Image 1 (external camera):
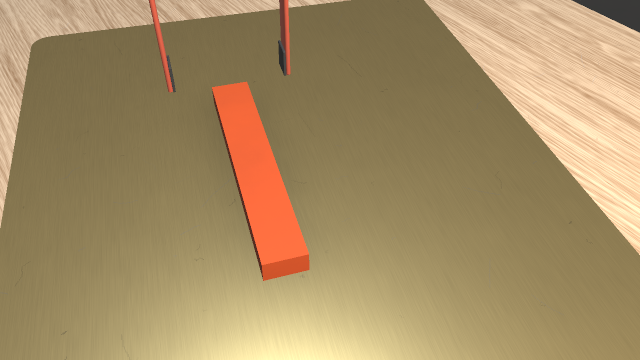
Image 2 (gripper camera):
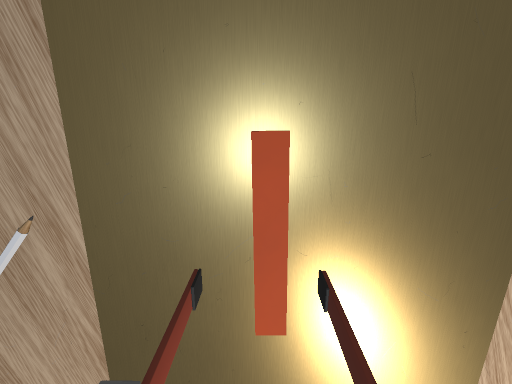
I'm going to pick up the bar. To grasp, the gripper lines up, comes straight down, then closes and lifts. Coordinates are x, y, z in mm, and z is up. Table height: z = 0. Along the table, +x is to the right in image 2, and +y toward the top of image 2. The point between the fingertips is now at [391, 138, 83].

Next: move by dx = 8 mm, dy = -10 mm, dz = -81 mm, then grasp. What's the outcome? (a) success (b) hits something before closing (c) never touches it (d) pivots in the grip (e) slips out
a
